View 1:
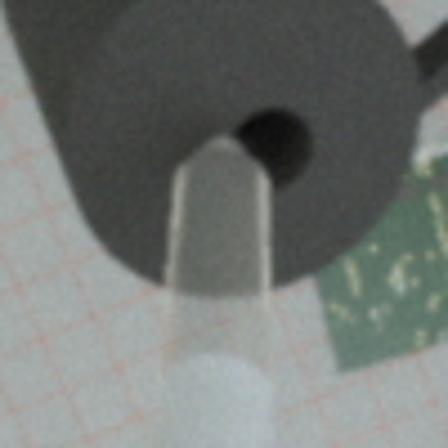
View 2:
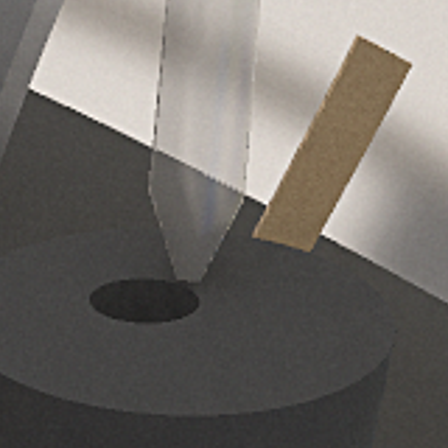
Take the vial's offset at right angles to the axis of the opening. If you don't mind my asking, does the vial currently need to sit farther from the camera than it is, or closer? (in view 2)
closer

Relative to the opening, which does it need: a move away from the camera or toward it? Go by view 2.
toward

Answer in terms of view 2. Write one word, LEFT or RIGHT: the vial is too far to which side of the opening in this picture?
RIGHT

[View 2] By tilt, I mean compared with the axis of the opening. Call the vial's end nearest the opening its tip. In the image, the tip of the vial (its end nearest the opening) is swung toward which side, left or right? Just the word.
left

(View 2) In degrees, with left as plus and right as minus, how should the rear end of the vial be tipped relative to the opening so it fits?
+2.8°

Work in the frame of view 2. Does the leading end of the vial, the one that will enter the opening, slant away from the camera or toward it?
toward

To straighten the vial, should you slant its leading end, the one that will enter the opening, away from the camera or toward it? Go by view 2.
away

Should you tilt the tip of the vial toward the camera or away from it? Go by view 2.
away
